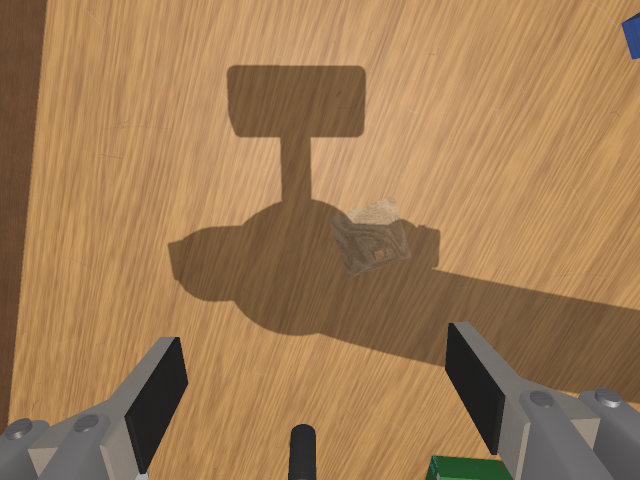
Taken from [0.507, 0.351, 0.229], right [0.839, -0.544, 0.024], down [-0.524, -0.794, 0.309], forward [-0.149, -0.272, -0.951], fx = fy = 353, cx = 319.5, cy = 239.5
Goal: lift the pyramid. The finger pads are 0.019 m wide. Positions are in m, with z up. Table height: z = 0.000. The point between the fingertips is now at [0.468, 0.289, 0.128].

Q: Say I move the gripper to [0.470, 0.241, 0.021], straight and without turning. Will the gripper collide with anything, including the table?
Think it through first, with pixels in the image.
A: Path of the gripper's tip: [315, 353] to [355, 303]
Height above the table: 0.128 m to 0.021 m
Nothing is in the way.
Answer: No.

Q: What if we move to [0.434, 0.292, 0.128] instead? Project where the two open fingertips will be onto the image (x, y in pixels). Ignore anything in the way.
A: [101, 400] and [354, 386]

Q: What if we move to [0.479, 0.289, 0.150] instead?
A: [188, 392] and [511, 375]

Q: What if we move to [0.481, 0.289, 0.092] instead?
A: [237, 292] and [442, 281]

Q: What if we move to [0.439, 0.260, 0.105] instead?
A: [194, 405] and [397, 394]

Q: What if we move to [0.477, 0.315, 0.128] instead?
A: [151, 286] and [433, 272]

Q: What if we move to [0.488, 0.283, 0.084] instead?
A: [261, 286] and [455, 276]

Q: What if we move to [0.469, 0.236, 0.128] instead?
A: [277, 457] and [511, 444]

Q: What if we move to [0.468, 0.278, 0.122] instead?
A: [209, 370] and [453, 357]
